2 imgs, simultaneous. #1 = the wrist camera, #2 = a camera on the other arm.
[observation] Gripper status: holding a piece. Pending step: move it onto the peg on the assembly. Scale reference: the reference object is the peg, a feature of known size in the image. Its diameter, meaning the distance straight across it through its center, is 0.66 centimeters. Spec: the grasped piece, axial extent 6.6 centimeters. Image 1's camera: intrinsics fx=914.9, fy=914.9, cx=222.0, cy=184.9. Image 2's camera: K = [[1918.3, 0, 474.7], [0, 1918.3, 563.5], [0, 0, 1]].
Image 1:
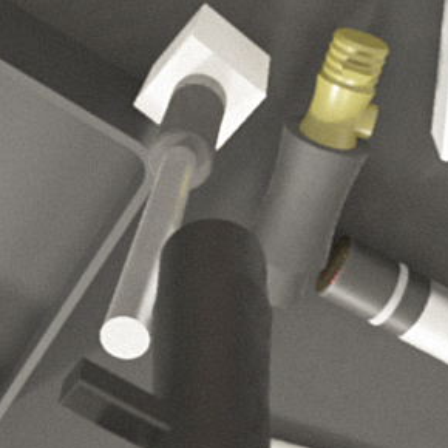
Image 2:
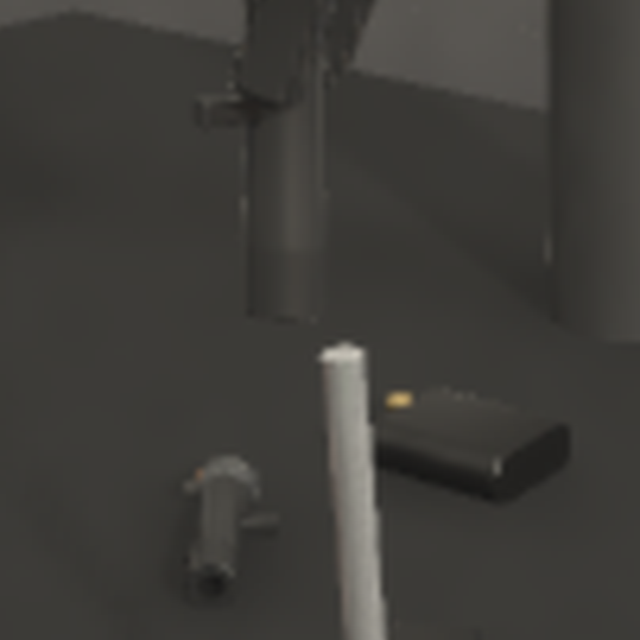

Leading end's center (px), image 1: (212, 263)
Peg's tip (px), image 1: (124, 337)
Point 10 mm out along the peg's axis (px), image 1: (110, 383)
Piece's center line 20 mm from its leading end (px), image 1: (211, 367)
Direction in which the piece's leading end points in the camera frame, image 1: [0.00, -0.48, 0.88]
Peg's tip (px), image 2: (342, 354)
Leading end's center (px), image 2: (283, 309)
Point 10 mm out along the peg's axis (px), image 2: (337, 292)
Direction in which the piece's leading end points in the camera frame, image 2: [-0.05, 0.91, 0.42]
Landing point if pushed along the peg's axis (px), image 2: (284, 322)
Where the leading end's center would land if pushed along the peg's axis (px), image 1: (214, 254)
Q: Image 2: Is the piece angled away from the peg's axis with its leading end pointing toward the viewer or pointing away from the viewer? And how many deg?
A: Toward, 3 degrees
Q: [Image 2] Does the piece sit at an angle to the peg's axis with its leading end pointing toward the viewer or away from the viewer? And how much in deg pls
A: Toward, 3 degrees
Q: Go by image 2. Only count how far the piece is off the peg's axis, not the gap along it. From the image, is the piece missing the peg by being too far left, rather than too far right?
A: Yes
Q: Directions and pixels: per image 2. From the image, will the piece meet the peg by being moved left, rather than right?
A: No
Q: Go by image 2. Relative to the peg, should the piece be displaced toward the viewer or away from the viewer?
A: Toward the viewer
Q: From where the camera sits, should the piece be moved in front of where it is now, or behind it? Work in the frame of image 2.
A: in front
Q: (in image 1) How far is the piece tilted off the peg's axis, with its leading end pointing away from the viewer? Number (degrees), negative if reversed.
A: -3
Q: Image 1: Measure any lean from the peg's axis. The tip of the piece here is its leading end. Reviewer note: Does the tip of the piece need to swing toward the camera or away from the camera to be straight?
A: The tip needs to swing 3° away from the camera.
